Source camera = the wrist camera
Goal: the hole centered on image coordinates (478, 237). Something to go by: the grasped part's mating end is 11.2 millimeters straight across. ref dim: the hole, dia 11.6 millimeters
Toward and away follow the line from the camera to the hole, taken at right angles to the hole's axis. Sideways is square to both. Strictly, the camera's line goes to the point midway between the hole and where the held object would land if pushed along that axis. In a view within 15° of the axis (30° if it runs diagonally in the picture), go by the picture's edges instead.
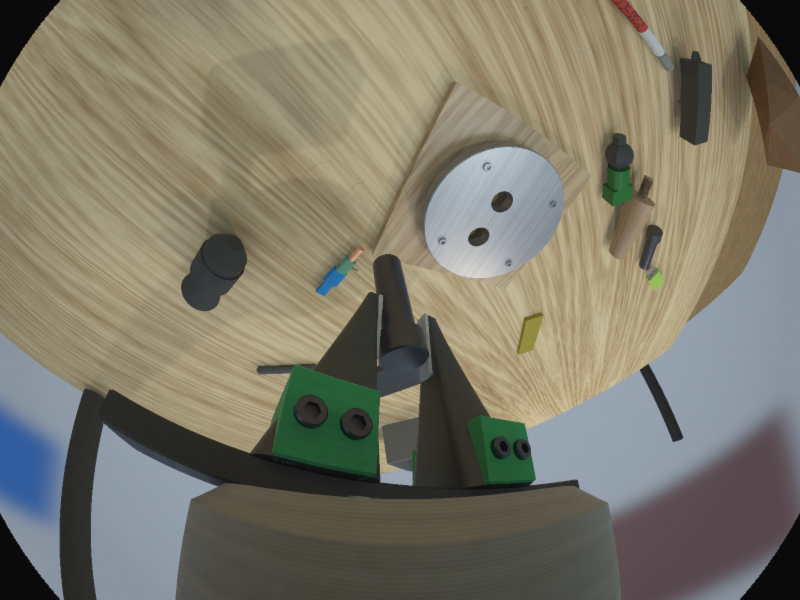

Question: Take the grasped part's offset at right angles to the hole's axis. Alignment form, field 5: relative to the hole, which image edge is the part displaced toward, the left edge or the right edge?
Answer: Left edge
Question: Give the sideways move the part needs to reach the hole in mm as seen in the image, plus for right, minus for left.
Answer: +42.1 mm
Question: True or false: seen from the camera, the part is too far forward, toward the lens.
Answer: True
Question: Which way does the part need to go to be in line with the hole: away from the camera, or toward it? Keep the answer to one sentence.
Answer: It needs to go away from the camera.
